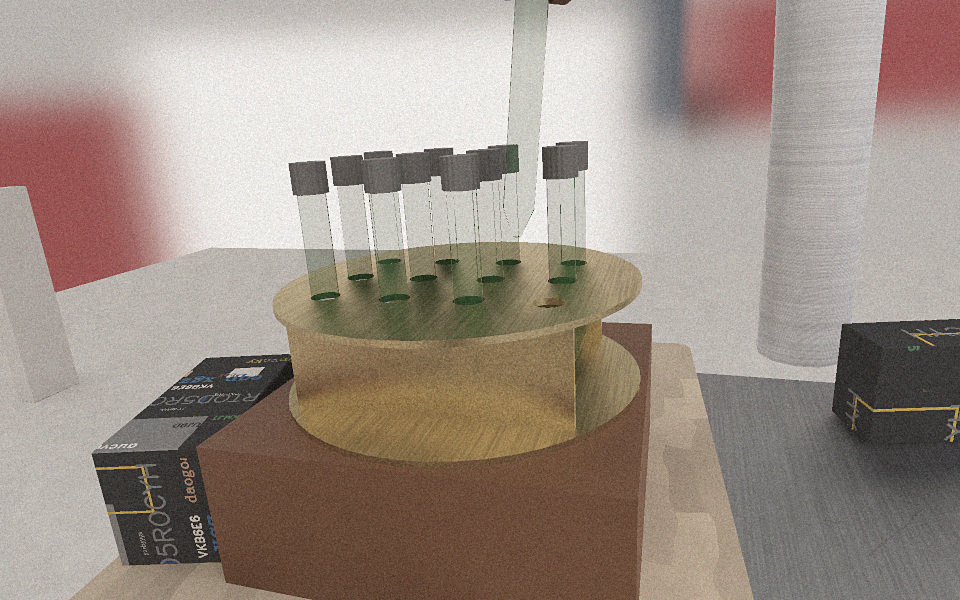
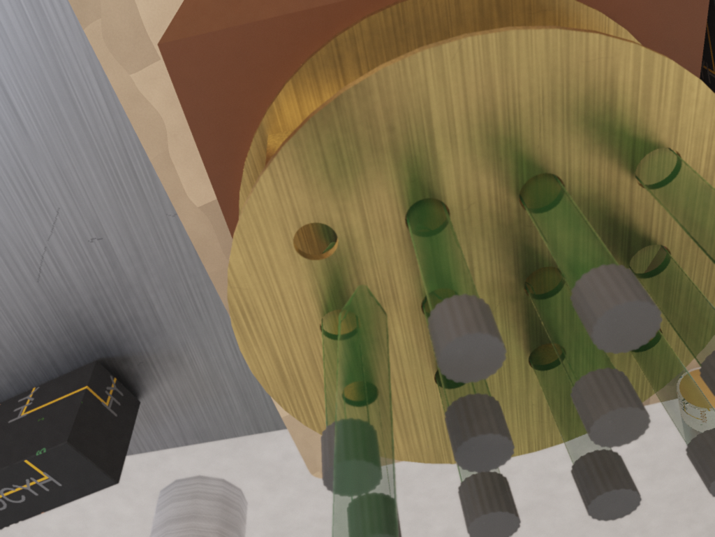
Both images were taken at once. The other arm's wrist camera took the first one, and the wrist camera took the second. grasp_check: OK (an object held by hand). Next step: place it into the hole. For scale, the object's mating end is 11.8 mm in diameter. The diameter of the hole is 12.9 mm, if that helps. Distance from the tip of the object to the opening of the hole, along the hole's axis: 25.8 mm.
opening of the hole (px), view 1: [548, 302]
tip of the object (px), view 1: [516, 236]
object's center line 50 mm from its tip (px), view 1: [525, 98]
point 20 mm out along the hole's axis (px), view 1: [547, 252]
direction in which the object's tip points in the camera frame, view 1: [-0.05, 0.97, 0.24]
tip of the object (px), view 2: [362, 289]
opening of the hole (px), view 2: [315, 241]
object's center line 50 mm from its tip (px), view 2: [364, 465]
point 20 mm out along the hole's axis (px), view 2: [317, 284]
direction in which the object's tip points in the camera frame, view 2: [0.00, -0.66, 0.75]
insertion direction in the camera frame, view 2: [-0.08, -0.58, 0.81]
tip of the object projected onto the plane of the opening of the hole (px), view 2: [355, 233]
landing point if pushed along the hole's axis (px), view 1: [519, 301]
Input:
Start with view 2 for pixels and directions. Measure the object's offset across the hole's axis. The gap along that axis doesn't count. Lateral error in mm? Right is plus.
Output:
11.5 mm
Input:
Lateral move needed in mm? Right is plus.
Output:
-11.5 mm
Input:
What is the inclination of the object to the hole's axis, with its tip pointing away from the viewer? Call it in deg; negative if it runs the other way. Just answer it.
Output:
-5
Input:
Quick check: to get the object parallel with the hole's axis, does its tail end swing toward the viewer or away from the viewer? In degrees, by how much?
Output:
toward, 5°
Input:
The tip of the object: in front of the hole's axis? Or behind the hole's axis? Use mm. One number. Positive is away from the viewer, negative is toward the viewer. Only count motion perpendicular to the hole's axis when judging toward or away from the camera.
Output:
-1.6
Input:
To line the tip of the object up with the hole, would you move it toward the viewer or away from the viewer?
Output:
away
